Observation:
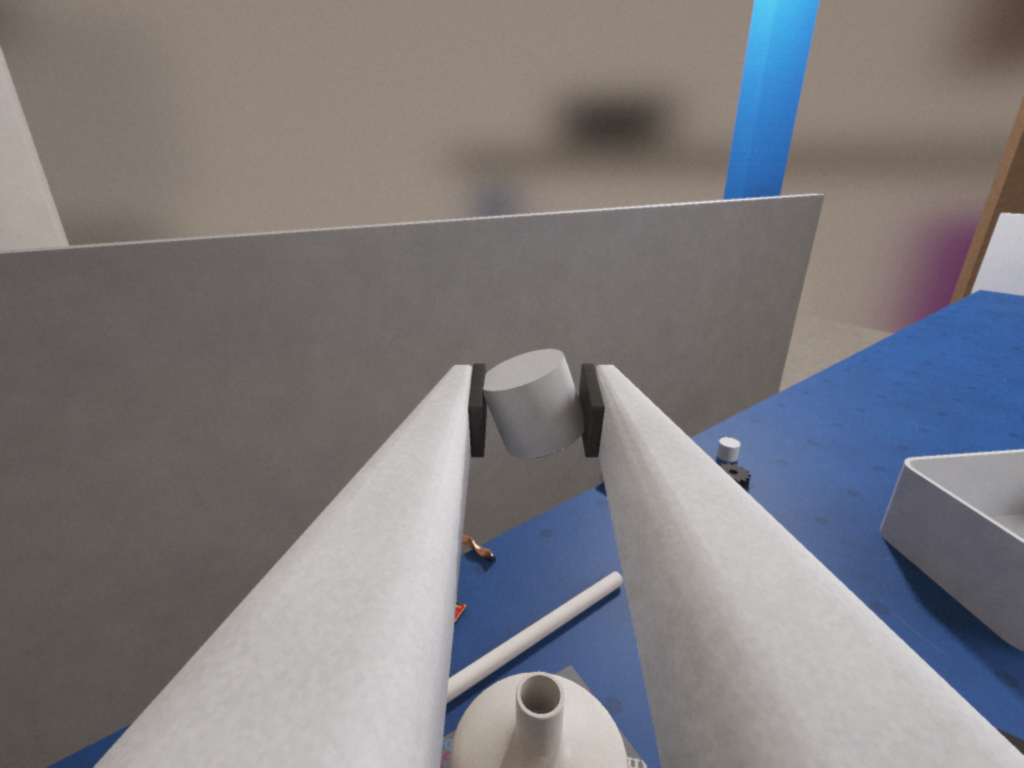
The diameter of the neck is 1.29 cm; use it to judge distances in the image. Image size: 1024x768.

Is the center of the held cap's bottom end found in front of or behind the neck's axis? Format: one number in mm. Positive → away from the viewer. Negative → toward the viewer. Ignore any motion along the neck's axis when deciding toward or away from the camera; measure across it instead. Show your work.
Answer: Leading end at [545, 434], neck at [540, 693]
Gap along the axis ≈ 77.7 mm
Pushed straight on, it lands at [537, 697]
Its miss has a component of 3.5 px toward the viewer
Scale that way ≈ 3.71 px/mm
Offset = 3.5 / 3.71 = 0.9 mm
Answer: -0.9

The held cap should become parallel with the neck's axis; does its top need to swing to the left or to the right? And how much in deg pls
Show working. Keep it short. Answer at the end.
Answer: Leading end at [545, 434]
10 mm back along its center line: [529, 390]
If it were straight, that would be at [547, 388]
The difference has a component of 17.9 px to the left
At about 5.27 px/mm, that's 17.9 / 5.27 = 3.4 mm
Its top leans asin(3.4 / 10) = 20° that way, so its leading end points to the right
Answer: right, 20°

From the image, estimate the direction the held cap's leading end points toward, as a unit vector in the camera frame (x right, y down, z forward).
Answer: [0.34, 0.87, 0.35]
